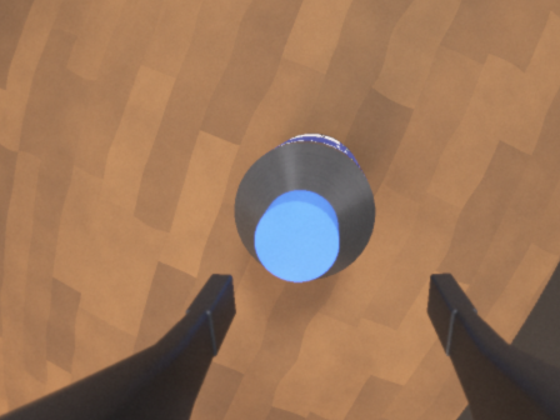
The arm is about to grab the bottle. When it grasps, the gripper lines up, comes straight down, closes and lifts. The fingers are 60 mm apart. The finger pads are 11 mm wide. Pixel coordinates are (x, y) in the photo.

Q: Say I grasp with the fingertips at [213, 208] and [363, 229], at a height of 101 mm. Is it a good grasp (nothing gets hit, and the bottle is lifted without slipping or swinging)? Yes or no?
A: Yes
